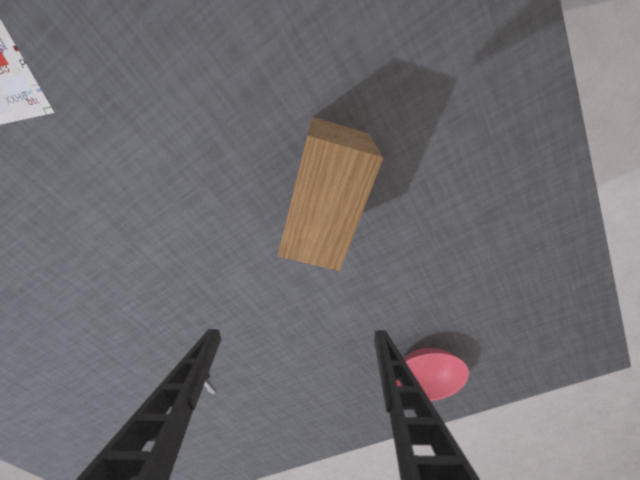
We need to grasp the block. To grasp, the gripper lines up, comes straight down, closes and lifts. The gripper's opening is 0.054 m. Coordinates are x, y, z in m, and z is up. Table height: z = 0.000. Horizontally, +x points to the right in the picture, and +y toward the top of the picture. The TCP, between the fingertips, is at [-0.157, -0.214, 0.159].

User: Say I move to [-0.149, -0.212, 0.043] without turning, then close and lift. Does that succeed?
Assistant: Yes

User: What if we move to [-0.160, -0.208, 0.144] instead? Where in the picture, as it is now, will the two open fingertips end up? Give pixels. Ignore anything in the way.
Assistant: [223, 293] and [363, 293]

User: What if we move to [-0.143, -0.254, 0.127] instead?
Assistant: [279, 341] and [386, 342]

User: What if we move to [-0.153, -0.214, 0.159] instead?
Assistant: [232, 333] and [386, 334]
